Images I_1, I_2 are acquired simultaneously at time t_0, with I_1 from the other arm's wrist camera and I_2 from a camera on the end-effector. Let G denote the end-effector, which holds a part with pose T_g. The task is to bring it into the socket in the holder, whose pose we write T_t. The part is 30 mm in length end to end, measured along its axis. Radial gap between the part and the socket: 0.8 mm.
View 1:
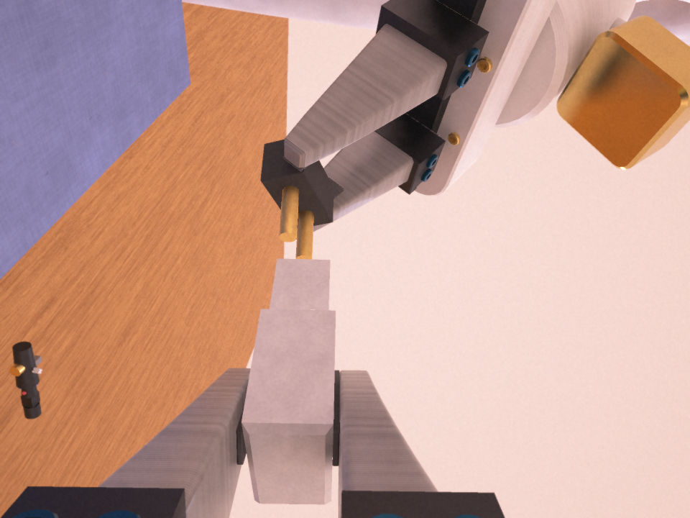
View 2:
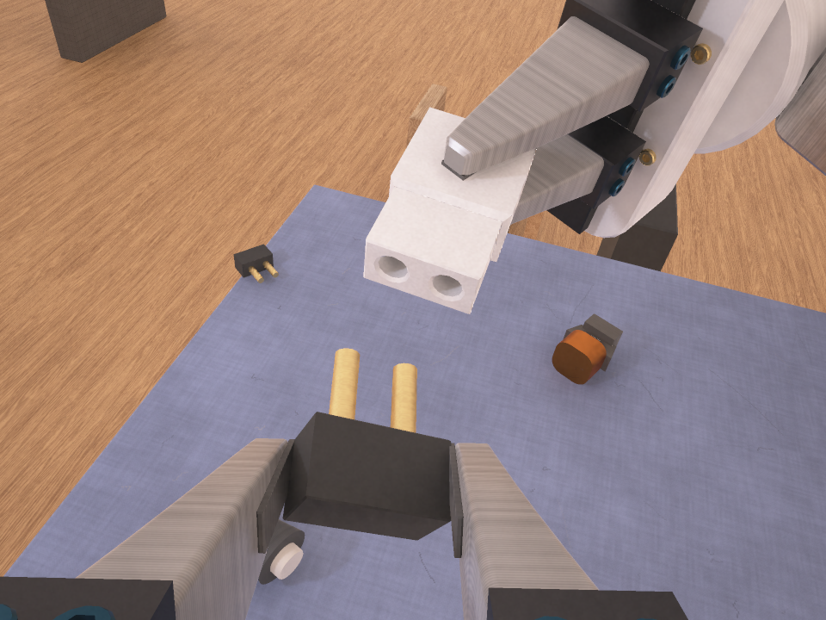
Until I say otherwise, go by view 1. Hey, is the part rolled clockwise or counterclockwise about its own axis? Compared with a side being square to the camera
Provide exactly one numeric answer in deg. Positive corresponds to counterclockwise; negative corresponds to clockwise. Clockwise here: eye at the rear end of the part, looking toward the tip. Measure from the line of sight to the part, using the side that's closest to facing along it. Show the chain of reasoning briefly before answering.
Across its tip, its midline runs from (288, 250) to (303, 247)
Square to the camera, that would run from (288, 248) to (304, 249)
So it's rolled about 24° clockwise
=> -24
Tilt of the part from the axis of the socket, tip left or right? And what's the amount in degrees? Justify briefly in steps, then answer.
Tip at (296, 248)
20 mm back along its center line: (299, 192)
If it were straight, that would be at (300, 208)
The difference has a component of 2.8 px left
At about 3.31 px/mm, that's 2.8 / 3.31 = 0.8 mm
Its rear end leans asin(0.8 / 20) = 2° that way, so its tip points right
=> Right, 2°
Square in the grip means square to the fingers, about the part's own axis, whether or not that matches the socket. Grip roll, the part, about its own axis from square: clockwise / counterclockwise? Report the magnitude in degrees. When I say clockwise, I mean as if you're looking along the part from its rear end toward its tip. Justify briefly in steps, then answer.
Across its tip, its midline runs from (288, 250) to (303, 247)
Square in the fingers, that would run from (288, 248) to (304, 249)
So it's rolled about 25° clockwise
=> Clockwise, 25°
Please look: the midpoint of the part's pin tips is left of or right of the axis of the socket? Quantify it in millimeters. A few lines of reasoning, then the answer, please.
Tip at (296, 248), socket at (304, 295)
Gap along the axis ≈ 19.9 mm
Pushed straight in, it lands at (290, 299)
Its miss has a component of 14.0 px left
Scale that way ≈ 4.03 px/mm
Offset = 14.0 / 4.03 = 3.5 mm
=> Left, 3.5 mm
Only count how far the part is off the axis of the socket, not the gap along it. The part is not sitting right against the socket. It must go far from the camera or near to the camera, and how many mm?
Near to the camera, by 1.6 mm.
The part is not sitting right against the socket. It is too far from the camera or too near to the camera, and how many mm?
Too far from the camera, by 1.6 mm.
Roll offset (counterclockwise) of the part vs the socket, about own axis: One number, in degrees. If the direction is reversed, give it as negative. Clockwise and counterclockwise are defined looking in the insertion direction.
-19
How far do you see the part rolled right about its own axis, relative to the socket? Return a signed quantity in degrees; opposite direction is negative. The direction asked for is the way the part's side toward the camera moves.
-19
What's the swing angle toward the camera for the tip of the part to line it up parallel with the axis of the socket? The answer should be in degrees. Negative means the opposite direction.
18
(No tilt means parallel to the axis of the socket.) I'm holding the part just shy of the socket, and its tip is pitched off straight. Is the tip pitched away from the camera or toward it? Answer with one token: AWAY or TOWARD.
AWAY
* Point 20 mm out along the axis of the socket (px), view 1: (309, 245)
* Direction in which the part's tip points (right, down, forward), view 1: [0.00, 0.85, -0.53]
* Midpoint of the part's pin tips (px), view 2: (376, 362)
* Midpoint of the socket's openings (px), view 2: (418, 278)
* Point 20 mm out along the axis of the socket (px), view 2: (384, 355)
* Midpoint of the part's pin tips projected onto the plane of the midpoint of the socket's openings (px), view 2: (411, 287)
